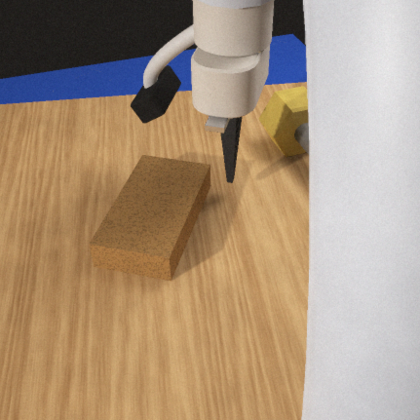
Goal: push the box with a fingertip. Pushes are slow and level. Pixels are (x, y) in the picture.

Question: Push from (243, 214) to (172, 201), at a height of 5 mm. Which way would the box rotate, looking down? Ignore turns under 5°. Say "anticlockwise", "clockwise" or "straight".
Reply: anticlockwise
